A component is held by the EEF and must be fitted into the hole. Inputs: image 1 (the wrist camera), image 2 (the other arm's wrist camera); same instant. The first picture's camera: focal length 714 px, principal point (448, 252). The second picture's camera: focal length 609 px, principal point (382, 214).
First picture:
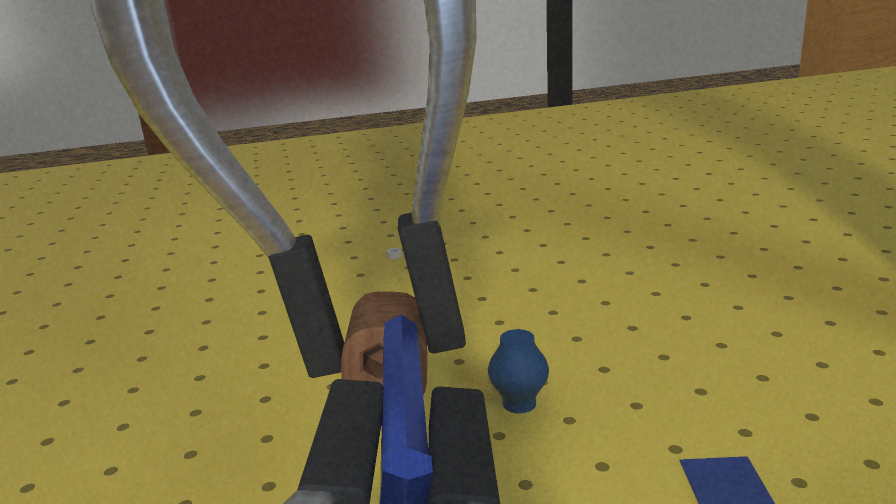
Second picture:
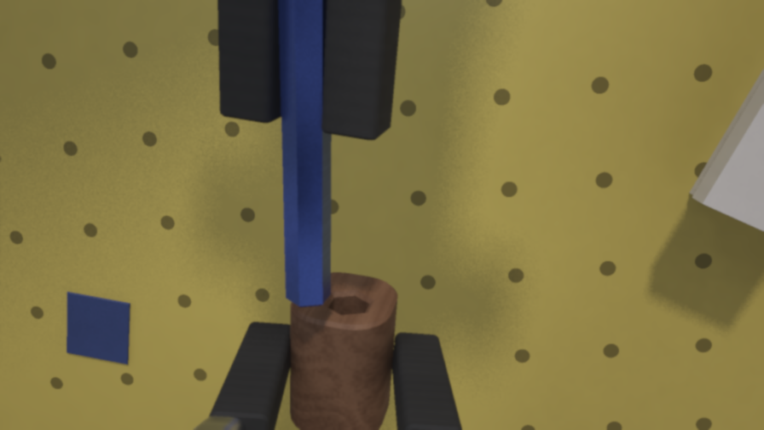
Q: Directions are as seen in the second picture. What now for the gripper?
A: Turn the component 3° counterclockwise, as seen from its tail end. Shift the component 7.8 mm right and 8.8 mm to the far side. Then push it straight in.
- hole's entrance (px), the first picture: (379, 363)
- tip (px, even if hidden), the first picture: (400, 330)
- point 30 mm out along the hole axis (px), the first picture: (371, 427)
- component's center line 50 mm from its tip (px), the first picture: (404, 453)
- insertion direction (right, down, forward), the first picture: [-0.05, -0.26, 0.96]
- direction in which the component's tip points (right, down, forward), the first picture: [-0.08, -0.28, 0.96]
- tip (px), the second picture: (308, 298)
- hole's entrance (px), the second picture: (349, 302)
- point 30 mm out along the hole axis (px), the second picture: (355, 158)
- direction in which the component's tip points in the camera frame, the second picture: [-0.03, 0.94, 0.34]
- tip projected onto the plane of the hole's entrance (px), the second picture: (308, 324)
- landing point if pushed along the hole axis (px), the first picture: (400, 321)
